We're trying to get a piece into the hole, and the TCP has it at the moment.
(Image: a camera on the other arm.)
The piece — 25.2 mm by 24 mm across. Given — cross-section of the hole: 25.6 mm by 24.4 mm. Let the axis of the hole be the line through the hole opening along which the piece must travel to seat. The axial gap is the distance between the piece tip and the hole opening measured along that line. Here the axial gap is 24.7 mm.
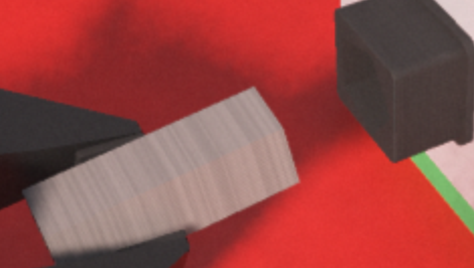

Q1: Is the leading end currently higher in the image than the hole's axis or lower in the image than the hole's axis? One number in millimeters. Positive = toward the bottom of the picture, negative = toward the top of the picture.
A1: 4.0
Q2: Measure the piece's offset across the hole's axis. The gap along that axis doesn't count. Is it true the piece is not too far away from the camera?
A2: No
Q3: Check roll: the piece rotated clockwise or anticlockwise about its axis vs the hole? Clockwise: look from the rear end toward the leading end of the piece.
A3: Clockwise
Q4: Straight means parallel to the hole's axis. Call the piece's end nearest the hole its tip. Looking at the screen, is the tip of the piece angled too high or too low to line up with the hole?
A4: Too high
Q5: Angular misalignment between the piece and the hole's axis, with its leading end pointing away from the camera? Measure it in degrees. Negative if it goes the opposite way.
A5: -4
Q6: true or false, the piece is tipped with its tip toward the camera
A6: true
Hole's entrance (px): (363,86)
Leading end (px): (273,136)
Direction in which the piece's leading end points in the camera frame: [0.87, -0.40, 0.29]
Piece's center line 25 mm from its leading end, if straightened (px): (177,172)
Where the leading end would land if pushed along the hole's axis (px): (364,103)
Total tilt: 6 degrees
